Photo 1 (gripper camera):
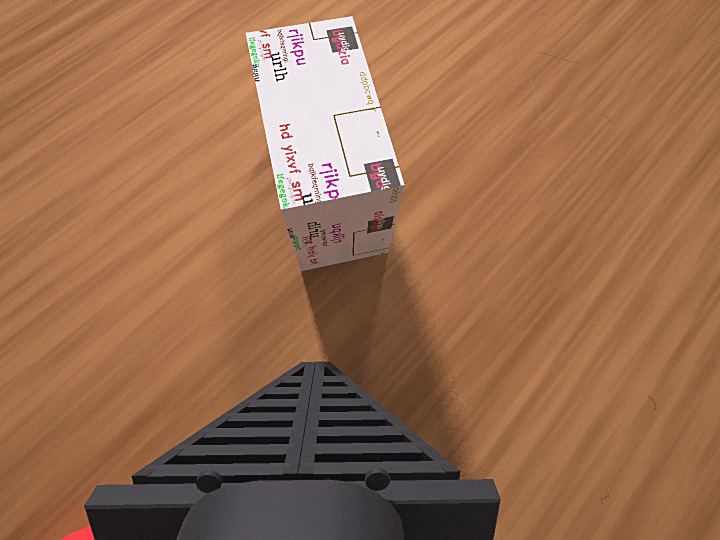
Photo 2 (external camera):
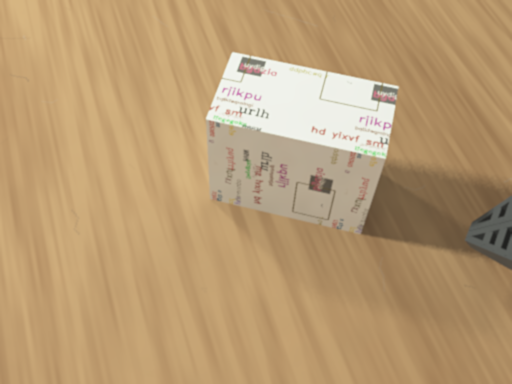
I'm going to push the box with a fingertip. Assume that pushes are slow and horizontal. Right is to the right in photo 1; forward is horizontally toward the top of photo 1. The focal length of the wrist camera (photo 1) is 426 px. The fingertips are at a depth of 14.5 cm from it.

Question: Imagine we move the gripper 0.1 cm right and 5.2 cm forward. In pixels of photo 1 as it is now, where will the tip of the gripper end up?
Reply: [323, 227]

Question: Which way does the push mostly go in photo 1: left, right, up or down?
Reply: up

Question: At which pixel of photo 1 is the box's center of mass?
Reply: [324, 154]

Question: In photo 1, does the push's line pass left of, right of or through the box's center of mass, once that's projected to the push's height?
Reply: Through it

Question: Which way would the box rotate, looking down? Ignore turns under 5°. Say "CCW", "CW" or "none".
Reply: none
